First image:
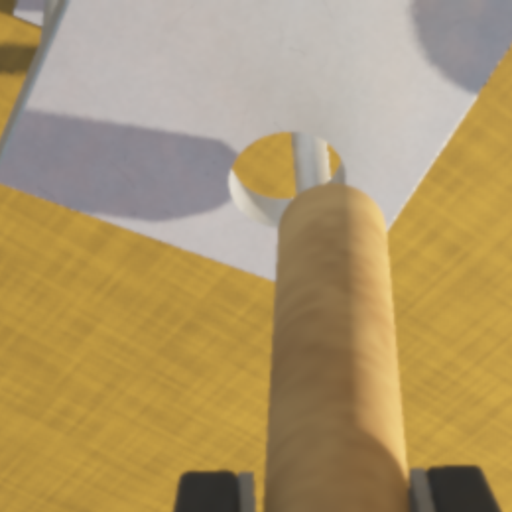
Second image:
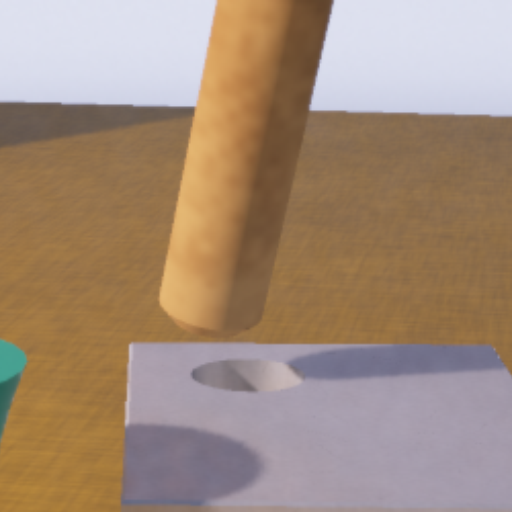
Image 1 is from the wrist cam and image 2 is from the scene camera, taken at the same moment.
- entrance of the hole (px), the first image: (287, 181)
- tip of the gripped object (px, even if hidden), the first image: (331, 227)
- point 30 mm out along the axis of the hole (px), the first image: (300, 340)
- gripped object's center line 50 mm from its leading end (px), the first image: (335, 443)
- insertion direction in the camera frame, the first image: [-0.03, -0.74, 0.67]
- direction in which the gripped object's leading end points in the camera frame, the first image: [0.05, -0.56, 0.82]
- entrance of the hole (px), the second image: (248, 374)
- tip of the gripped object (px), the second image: (207, 321)
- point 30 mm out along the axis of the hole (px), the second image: (255, 140)
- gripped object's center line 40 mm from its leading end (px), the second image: (273, 9)
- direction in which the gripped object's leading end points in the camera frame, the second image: [-0.14, 0.85, 0.51]
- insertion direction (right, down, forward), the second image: [0.01, 0.94, 0.35]
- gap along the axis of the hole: 0.0073 m
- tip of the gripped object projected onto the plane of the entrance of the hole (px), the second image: (206, 376)
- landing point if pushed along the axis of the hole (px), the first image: (327, 191)
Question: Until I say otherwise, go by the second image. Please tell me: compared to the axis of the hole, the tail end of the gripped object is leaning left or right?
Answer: right
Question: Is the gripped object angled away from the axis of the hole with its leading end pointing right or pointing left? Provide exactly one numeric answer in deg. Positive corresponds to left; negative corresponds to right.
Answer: 10
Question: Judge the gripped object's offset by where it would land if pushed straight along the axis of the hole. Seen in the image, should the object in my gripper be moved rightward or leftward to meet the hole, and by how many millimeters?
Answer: Rightward, 5.3 mm
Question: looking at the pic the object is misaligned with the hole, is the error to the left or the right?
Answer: to the left
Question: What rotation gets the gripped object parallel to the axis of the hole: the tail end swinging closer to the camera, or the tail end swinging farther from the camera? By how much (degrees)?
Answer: farther, 10 deg
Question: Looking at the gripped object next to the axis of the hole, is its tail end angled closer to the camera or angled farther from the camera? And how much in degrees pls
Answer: closer, 10 deg
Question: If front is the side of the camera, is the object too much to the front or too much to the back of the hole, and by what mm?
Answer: Too much to the front, 0.9 mm.
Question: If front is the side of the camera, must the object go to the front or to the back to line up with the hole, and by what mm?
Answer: To the back, 0.9 mm.
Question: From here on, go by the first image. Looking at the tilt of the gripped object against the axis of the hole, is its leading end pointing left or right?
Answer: right
